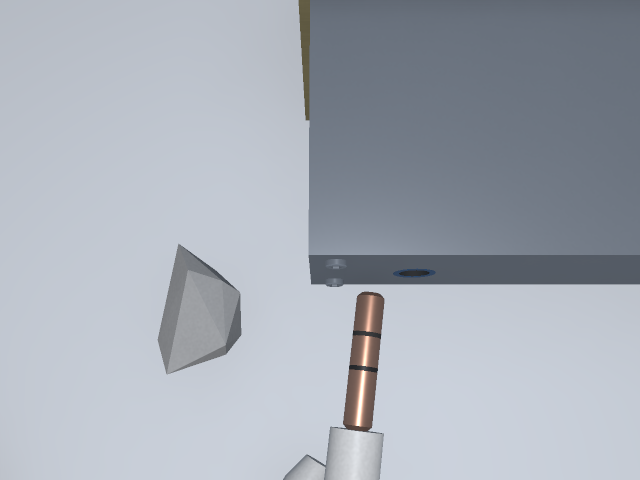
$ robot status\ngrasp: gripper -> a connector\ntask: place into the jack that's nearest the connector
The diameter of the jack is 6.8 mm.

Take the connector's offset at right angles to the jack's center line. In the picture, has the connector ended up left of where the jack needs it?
Yes

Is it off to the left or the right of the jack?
left

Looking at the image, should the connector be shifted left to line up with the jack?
No

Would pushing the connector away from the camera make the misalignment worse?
Yes

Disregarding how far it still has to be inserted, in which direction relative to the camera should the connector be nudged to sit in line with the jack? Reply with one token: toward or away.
toward

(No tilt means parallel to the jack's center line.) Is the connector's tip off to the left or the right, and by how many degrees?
The right, 7°
